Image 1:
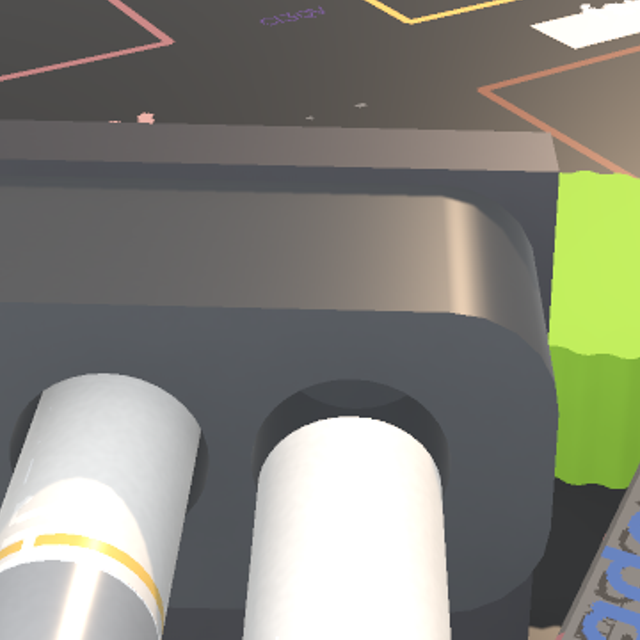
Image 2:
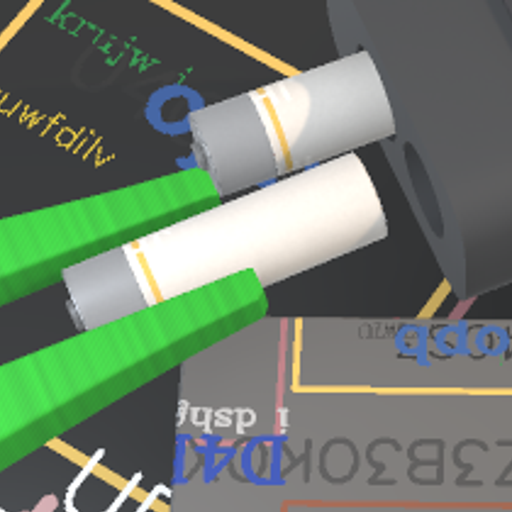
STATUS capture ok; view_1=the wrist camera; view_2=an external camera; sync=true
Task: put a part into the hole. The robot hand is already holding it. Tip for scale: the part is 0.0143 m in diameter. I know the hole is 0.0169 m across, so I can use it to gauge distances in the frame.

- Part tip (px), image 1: [349, 488]
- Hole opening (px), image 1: [351, 464]
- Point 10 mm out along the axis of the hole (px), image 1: [347, 546]
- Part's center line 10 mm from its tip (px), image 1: [348, 584]
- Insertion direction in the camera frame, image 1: [0.01, -0.33, 0.94]
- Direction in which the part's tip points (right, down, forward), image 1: [0.00, -0.37, 0.93]
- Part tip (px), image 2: [371, 193]
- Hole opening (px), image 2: [423, 190]
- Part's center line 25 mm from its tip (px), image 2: [226, 252]
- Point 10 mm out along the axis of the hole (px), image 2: [367, 211]
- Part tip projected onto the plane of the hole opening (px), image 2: [423, 174]
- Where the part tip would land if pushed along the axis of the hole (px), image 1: [352, 417]
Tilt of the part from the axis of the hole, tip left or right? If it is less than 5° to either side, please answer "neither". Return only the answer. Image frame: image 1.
neither
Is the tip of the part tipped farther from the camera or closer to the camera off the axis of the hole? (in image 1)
Closer
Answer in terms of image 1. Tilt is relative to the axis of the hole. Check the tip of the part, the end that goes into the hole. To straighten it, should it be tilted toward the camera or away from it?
Away from it
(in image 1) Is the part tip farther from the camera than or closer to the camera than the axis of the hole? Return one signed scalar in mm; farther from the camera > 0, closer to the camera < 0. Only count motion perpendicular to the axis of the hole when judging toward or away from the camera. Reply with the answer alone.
-4.7
